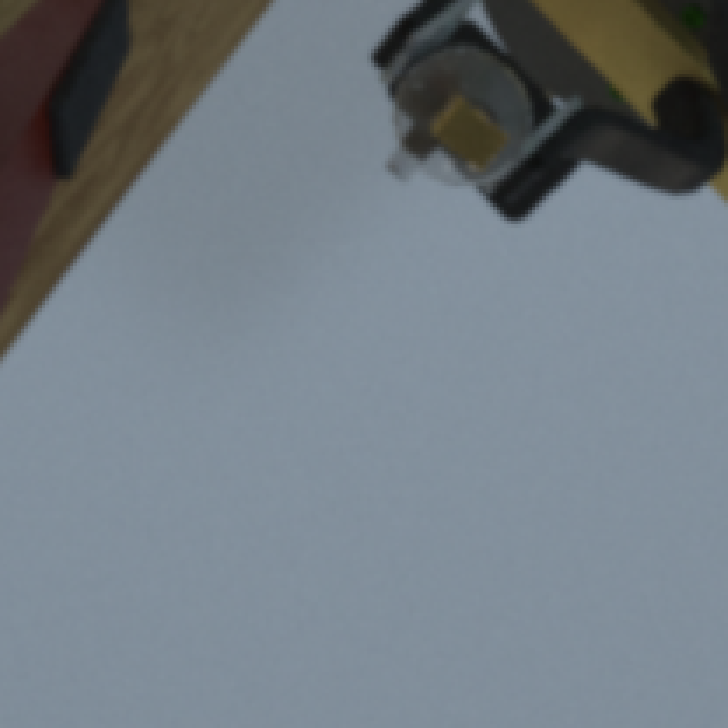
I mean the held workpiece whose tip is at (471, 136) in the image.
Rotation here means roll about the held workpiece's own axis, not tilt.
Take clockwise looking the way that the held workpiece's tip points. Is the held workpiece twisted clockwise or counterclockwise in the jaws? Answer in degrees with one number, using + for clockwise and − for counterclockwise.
+6
